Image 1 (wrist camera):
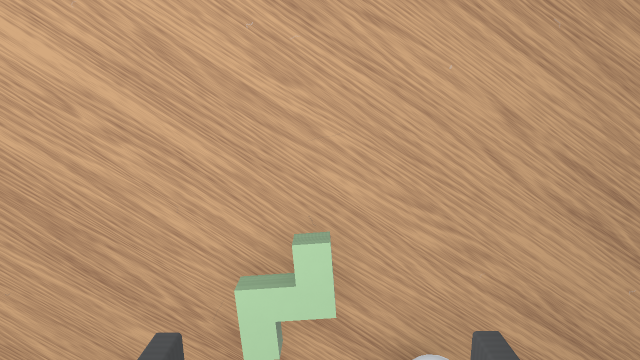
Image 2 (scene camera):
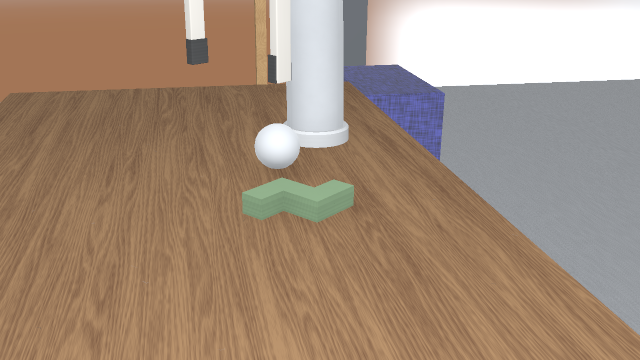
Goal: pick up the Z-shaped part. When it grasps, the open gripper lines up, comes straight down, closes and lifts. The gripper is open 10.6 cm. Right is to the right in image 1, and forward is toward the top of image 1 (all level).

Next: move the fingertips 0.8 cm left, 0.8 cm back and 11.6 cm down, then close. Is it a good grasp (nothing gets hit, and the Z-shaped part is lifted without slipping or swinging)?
No.
